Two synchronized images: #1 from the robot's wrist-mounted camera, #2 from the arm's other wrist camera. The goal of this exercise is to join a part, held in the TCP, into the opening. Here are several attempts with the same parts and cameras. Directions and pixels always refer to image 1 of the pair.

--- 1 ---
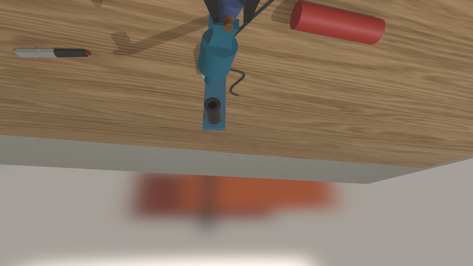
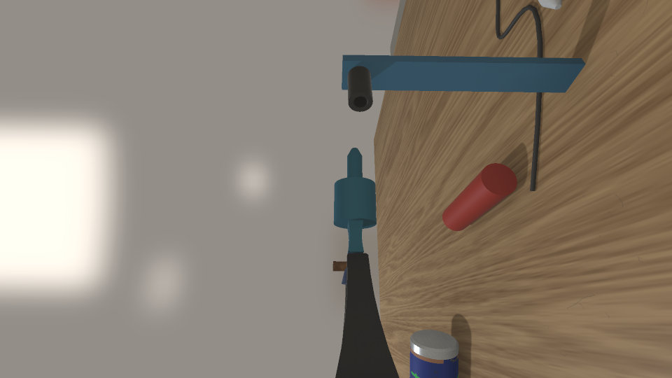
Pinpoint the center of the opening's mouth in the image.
x=212, y=104

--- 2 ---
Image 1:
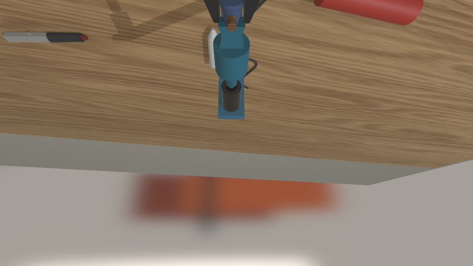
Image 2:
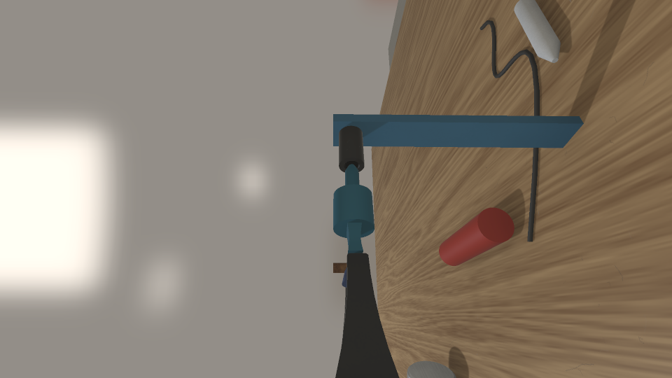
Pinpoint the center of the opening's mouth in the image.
x=231, y=86

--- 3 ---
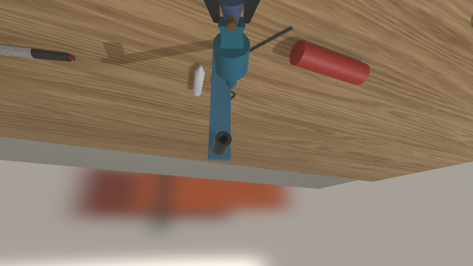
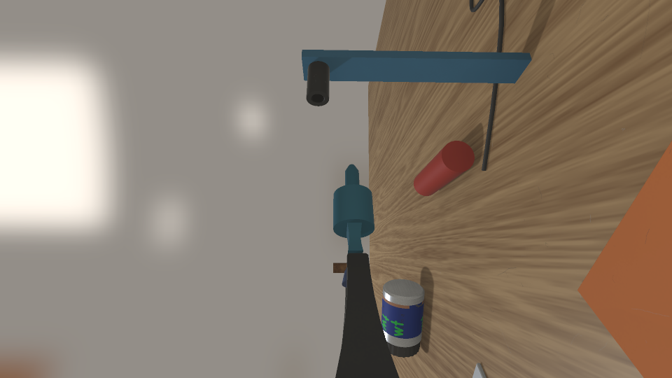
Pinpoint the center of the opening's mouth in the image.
x=223, y=138

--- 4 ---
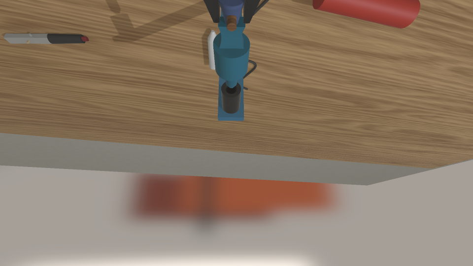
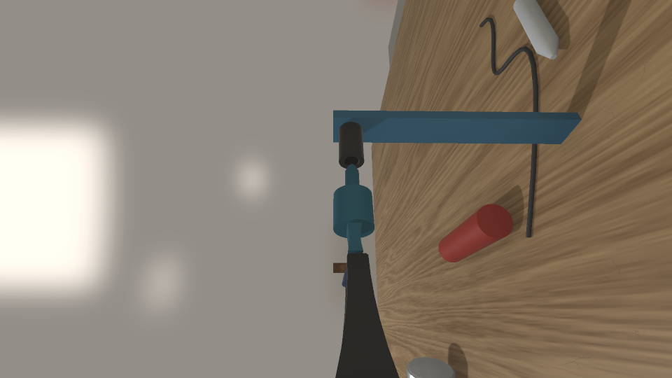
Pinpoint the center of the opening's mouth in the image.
x=231, y=88

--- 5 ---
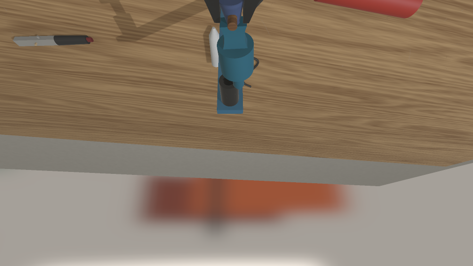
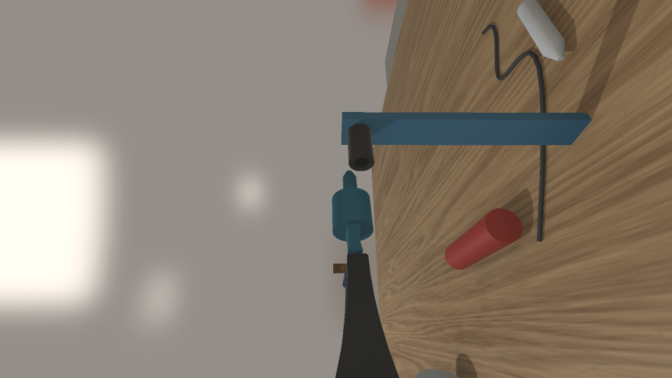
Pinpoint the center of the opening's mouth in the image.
x=228, y=80

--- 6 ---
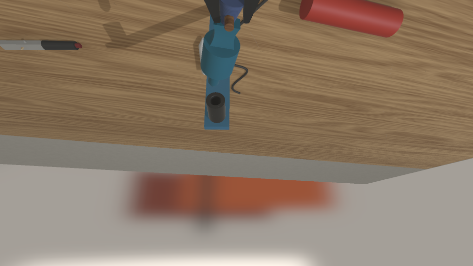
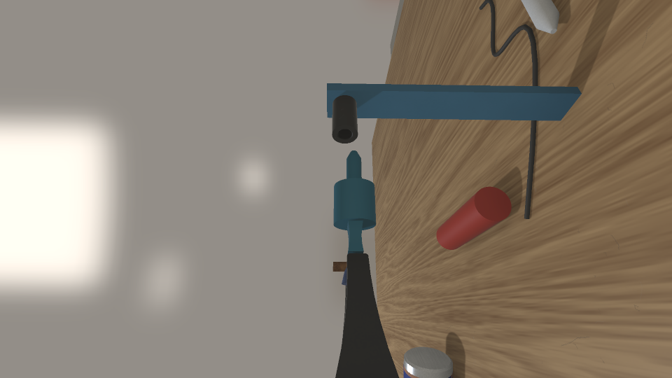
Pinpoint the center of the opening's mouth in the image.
x=215, y=100
